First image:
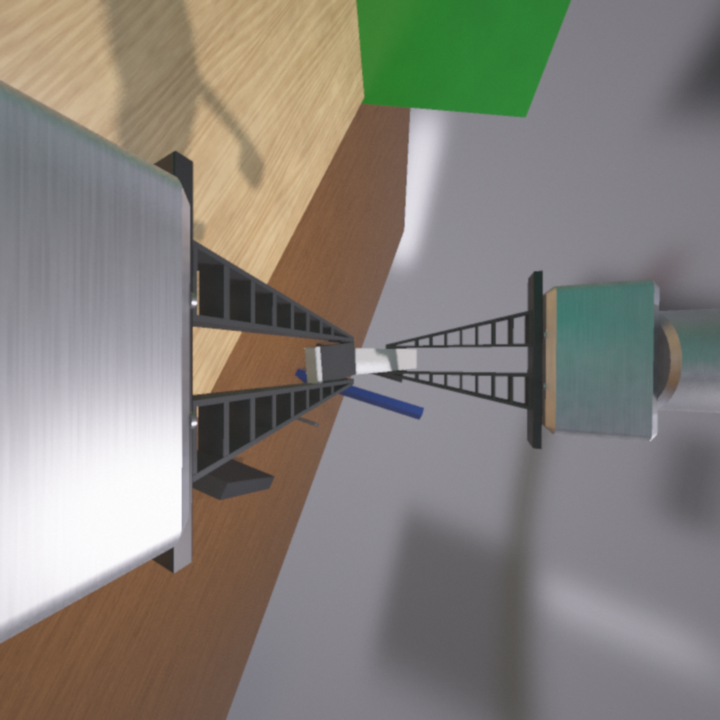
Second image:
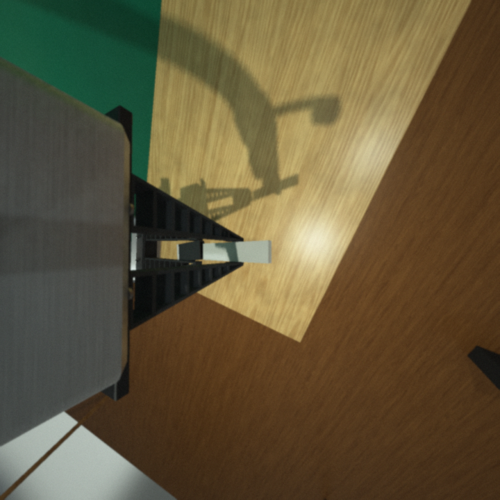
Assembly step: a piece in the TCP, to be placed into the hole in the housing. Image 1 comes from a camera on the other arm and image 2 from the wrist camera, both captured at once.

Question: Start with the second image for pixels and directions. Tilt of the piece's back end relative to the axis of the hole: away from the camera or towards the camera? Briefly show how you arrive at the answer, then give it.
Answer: Tip at (204, 251)
50 mm back along its center line: (233, 251)
If it were straight, that would be at (238, 246)
The difference has a component of 5.5 px towards the camera
At about 0.64 px/mm, that's 5.5 / 0.64 = 8.6 mm
Its back end leans asin(8.6 / 50) = 10° that way, so its tip points away from the camera
So: Towards

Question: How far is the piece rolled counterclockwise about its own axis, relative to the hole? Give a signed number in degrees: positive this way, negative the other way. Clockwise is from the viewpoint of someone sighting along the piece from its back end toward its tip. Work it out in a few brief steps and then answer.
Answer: Across its tip, its midline runs from (204, 259) to (204, 243)
Matched to the hole, that would run from (204, 259) to (204, 243)
So it's rolled about 0°
So: 0

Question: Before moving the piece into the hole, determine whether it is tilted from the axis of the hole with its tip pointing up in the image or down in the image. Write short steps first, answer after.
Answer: Tip at (204, 251)
50 mm back along its center line: (233, 251)
If it were straight, that would be at (238, 246)
The difference has a component of 3.9 px down in the image
At about 1.02 px/mm, that's 3.9 / 1.02 = 3.8 mm
Its back end leans asin(3.8 / 50) = 4° that way, so its tip points up in the image
So: Up

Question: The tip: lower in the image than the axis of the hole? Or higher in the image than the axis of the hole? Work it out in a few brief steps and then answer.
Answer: Tip at (204, 251), hole at (202, 249)
Gap along the axis ≈ 3.6 mm
Pushed straight in, it lands at (202, 252)
Its miss has a component of 2.2 px down in the image
Scale that way ≈ 0.86 px/mm
Offset = 2.2 / 0.86 = 2.6 mm
So: Lower

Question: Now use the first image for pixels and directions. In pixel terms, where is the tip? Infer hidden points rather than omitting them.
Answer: (353, 361)

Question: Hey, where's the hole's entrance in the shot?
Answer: (350, 358)

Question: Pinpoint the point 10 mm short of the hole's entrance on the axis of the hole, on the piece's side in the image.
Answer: (357, 356)

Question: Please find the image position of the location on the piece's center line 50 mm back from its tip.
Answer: (390, 359)

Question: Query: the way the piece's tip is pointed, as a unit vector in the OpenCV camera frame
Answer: [-0.60, 0.02, -0.80]

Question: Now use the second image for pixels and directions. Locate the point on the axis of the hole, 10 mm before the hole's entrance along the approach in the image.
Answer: (208, 248)

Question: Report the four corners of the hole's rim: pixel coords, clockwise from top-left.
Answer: (200, 241), (203, 241), (204, 257), (201, 257)

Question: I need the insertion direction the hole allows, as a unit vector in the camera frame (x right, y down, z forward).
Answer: [-0.82, 0.10, 0.56]

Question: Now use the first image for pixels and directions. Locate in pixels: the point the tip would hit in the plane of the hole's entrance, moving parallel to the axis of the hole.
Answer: (350, 362)
